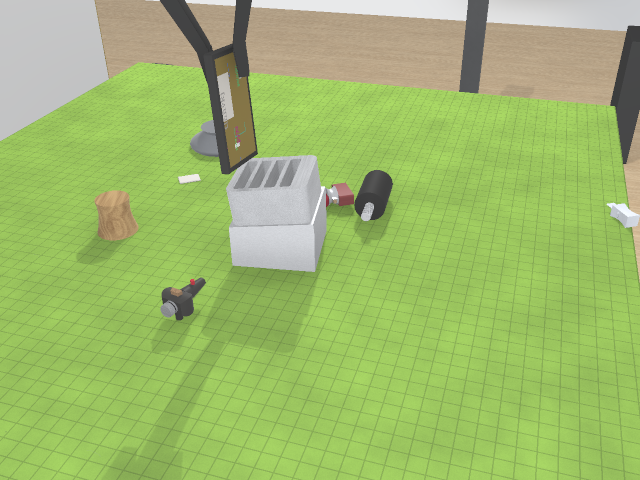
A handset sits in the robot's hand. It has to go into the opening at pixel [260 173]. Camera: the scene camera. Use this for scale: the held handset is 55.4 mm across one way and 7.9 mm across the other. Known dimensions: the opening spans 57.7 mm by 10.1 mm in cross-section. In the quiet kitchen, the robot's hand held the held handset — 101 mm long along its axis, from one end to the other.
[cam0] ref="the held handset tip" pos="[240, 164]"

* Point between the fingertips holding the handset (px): [228, 74]
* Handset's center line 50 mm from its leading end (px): [232, 108]
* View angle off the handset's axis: 72 degrees
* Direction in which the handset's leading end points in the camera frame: [0.08, 0.90, 0.42]
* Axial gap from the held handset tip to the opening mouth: 18.7 mm
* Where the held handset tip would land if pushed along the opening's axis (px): [244, 182]
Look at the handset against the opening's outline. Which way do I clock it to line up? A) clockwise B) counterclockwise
B
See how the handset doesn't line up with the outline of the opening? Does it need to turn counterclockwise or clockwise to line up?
counterclockwise
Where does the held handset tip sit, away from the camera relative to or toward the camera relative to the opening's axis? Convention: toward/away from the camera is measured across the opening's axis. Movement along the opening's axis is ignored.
Toward
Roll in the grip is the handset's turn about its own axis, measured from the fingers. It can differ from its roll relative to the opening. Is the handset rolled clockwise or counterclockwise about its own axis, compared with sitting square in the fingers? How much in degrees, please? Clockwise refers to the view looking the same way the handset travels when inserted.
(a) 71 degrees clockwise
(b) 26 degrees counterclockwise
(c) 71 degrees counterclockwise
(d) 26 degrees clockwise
d
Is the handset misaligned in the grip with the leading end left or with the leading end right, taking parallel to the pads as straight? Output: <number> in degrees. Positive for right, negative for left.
-4
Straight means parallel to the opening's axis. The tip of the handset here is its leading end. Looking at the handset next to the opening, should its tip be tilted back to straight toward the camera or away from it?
Its tip should be tilted back away from the camera.
